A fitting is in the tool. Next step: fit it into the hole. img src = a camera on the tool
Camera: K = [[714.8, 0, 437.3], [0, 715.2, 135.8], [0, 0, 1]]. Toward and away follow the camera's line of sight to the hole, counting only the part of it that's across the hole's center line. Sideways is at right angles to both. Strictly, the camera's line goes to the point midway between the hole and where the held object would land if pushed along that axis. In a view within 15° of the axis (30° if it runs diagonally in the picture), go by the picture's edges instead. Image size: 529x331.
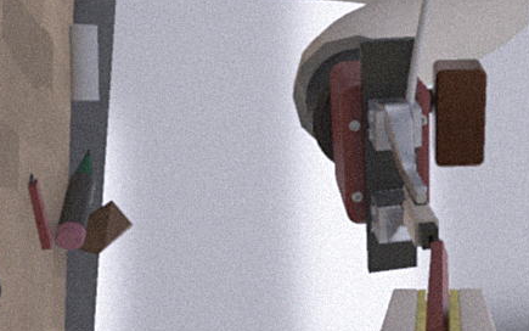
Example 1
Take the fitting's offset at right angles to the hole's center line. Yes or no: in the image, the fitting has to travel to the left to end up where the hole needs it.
Yes
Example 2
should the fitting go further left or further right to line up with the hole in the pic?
further left
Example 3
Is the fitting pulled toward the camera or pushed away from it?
pulled
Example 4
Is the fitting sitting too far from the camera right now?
No
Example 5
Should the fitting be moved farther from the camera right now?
Yes
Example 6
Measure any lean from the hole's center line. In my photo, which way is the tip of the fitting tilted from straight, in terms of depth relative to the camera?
Away from the camera
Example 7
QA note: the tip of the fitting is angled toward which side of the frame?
Right
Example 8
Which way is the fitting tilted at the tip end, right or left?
Right
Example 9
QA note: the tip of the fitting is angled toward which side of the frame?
Right
